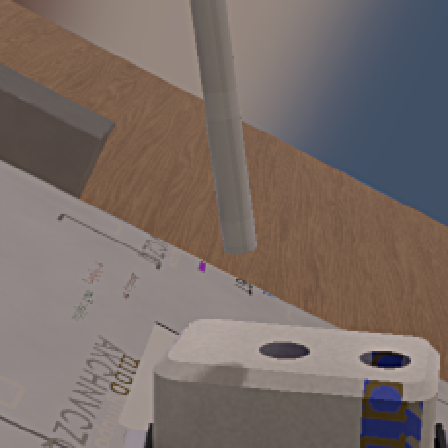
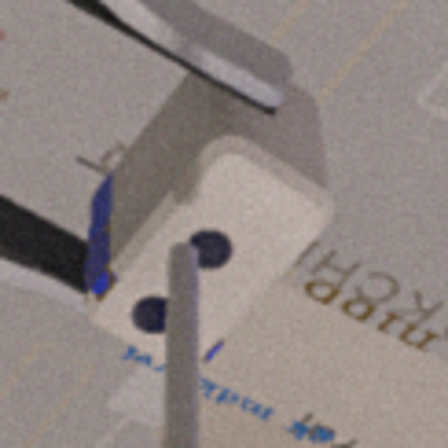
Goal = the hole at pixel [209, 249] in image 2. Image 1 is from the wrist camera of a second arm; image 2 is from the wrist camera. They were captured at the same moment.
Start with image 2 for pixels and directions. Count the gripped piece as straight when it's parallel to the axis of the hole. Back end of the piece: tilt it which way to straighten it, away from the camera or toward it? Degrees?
Away from the camera, 10°
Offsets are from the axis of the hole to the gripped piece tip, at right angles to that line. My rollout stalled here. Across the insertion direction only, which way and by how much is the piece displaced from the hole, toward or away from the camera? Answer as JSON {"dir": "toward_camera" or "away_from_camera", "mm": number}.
{"dir": "toward_camera", "mm": 9.4}
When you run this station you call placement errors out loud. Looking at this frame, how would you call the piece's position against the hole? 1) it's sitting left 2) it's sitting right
1
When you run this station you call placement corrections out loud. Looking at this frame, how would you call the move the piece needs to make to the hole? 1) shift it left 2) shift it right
2
